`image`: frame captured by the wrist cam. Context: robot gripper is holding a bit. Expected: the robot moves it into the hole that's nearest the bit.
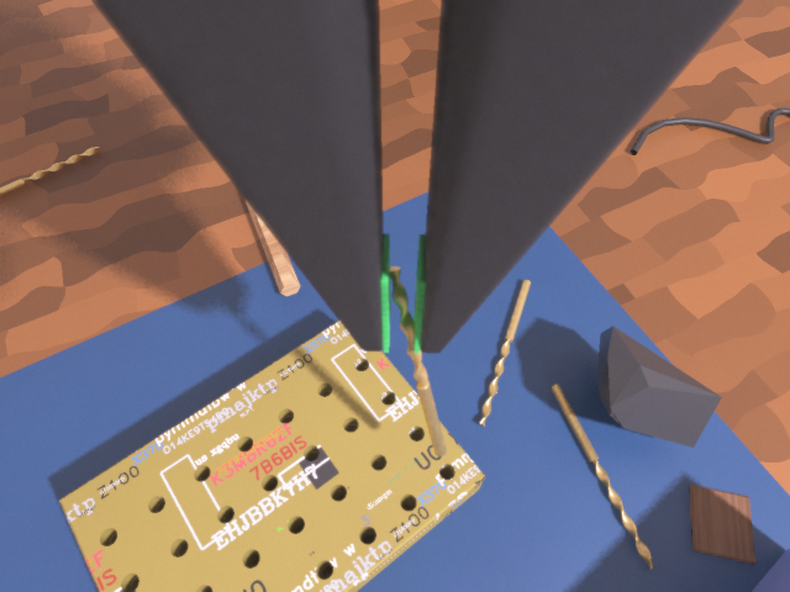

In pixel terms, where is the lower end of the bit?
(440, 452)
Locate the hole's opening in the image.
(447, 471)
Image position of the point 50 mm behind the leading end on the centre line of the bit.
(401, 304)
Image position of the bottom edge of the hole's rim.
(447, 480)
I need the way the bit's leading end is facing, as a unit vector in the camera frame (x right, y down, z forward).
[0.20, 0.75, 0.63]
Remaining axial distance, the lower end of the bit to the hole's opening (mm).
Can't tell exactly from nearly end-on: probably 19 to 37 mm. A side view would settle it.
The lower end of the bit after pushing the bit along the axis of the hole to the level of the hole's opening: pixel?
(435, 473)
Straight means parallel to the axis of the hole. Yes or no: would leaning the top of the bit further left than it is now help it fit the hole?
no
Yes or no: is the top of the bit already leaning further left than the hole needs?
yes
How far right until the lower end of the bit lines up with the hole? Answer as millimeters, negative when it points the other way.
3.3
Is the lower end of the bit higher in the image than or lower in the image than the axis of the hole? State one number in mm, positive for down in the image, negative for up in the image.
0.4
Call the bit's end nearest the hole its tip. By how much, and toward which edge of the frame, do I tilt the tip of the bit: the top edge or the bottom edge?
18° toward the top edge
